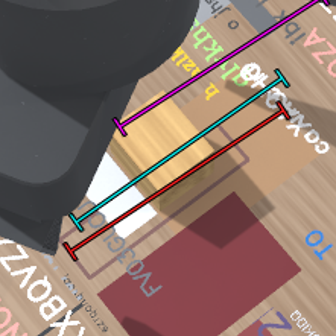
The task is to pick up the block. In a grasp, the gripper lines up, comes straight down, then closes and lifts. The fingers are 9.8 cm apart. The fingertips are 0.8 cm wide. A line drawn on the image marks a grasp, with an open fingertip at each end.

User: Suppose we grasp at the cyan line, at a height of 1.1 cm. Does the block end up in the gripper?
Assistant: Yes
